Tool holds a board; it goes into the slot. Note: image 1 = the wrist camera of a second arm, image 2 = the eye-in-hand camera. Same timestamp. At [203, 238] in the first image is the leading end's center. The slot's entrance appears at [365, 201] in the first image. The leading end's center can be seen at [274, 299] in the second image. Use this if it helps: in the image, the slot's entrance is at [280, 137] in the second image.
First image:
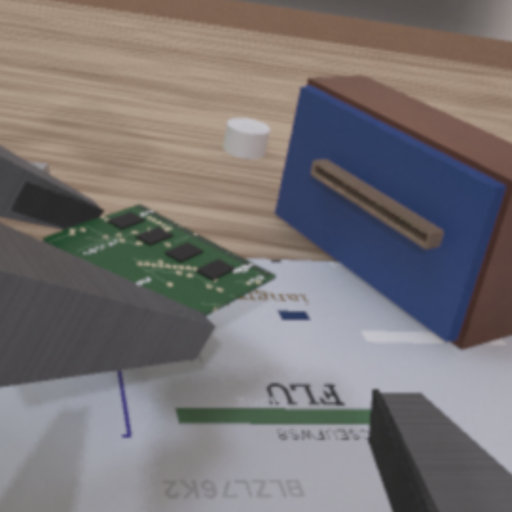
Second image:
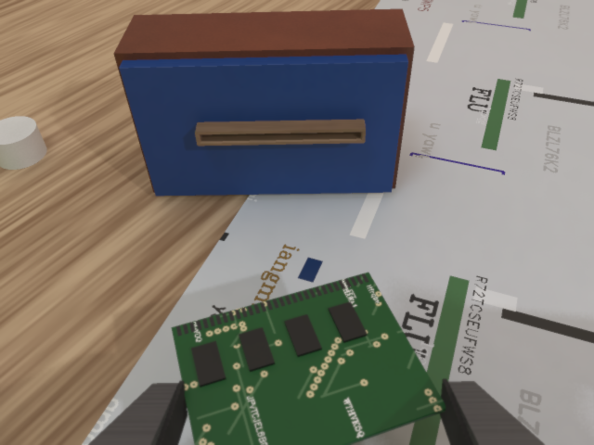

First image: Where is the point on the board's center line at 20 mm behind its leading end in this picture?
[168, 253]
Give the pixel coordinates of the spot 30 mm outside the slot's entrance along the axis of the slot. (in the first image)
[308, 209]
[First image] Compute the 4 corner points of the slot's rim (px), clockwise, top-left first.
[315, 165], [426, 235], [424, 243], [313, 172]
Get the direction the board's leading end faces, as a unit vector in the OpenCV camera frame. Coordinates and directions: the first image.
[0.66, -0.19, 0.72]
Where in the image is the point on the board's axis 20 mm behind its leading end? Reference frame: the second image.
[294, 351]
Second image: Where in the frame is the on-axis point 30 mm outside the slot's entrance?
[277, 185]
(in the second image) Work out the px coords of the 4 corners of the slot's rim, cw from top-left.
[199, 135], [361, 132], [360, 139], [200, 142]
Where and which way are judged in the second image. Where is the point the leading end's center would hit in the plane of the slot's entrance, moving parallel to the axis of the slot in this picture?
[281, 148]
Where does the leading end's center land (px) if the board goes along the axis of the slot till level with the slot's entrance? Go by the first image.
[362, 213]
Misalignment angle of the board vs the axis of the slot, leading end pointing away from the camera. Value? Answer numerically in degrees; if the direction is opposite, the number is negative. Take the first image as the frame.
+17
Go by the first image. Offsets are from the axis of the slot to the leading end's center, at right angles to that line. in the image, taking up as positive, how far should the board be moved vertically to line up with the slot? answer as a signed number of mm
+4.7 mm
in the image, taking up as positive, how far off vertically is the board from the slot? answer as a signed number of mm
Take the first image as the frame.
-4.7 mm
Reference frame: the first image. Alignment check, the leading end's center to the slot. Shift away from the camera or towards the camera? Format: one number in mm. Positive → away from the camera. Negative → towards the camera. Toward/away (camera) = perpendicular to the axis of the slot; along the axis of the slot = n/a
-2.9
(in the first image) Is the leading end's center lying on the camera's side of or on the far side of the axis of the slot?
Far side
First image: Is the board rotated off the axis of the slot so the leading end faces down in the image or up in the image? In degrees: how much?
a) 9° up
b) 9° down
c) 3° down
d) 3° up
a
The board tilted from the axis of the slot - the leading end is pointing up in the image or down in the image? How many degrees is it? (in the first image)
9° up
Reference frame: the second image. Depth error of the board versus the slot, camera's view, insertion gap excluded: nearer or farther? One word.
farther
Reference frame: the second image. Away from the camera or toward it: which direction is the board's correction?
Toward the camera.
